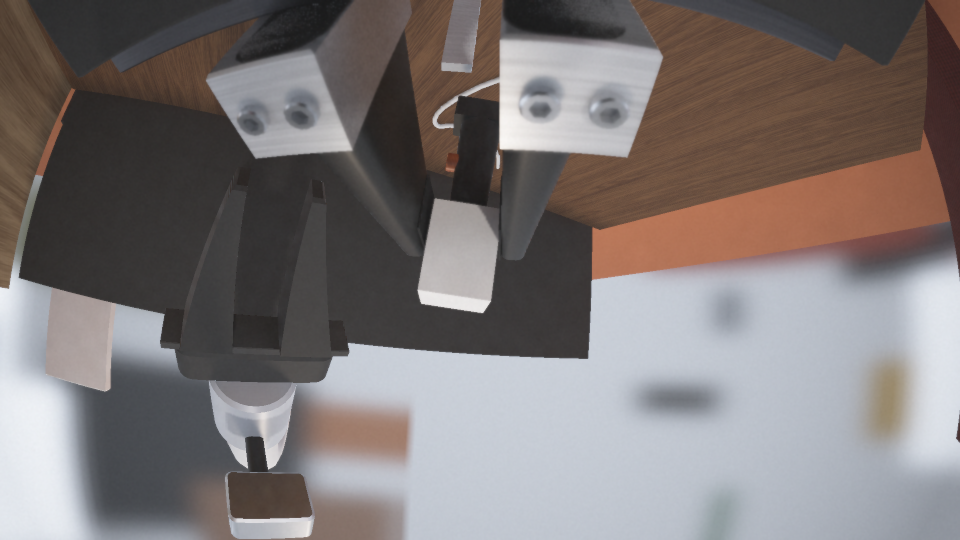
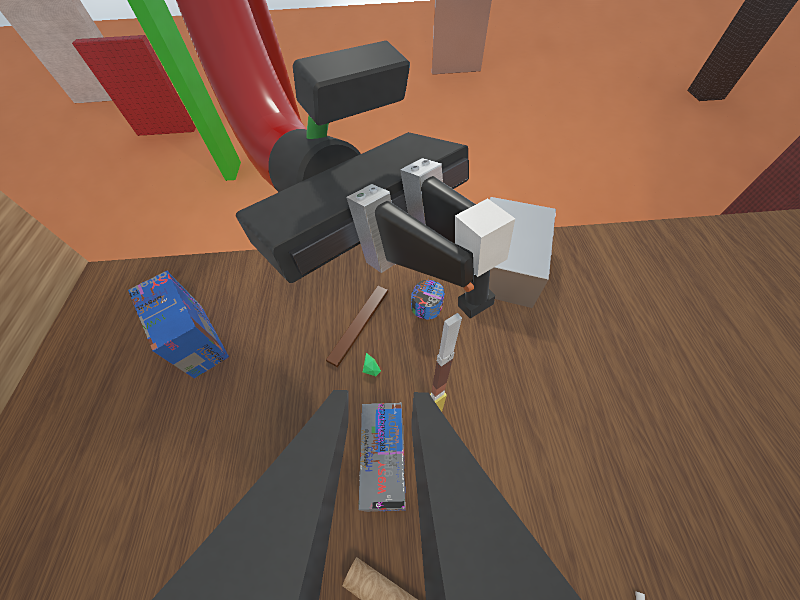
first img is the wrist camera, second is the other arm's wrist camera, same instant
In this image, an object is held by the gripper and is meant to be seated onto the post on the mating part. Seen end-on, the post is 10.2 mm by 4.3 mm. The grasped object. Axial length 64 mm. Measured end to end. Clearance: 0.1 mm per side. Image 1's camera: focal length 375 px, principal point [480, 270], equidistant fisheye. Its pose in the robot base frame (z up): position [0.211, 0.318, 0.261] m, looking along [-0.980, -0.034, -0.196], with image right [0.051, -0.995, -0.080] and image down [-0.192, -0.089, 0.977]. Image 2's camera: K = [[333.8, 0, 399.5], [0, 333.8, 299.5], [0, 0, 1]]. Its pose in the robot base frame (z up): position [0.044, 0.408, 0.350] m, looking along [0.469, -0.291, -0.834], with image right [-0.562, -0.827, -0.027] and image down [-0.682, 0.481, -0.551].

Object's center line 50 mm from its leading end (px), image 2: [482, 241]
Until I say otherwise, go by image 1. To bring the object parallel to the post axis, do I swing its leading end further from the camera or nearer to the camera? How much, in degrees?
Nearer, 5.2°
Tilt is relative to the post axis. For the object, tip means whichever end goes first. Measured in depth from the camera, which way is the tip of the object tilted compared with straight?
Away from the camera
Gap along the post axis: 14 mm
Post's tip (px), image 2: [453, 319]
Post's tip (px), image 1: [456, 67]
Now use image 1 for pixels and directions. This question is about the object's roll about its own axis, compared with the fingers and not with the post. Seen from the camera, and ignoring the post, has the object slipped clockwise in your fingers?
Yes
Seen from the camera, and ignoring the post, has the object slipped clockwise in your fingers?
Yes
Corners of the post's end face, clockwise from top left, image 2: [444, 321], [457, 312], [462, 317], [448, 326]
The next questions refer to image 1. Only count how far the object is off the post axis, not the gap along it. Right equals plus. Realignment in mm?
-11 mm
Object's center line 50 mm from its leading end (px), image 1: [460, 251]
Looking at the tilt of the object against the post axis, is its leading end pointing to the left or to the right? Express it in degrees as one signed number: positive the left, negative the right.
-3.3
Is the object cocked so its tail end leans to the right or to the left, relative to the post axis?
Left
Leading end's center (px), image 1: [483, 110]
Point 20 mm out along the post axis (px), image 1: [449, 114]
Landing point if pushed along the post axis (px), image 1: [486, 79]
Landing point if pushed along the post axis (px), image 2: [472, 316]
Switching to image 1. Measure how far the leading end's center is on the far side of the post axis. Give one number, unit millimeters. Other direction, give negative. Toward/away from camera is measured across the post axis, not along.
5
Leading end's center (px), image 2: [475, 304]
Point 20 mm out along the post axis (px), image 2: [457, 301]
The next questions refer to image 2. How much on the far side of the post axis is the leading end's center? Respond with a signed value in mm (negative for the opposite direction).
5
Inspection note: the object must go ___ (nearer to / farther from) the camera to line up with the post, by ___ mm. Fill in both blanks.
Nearer to, 5 mm
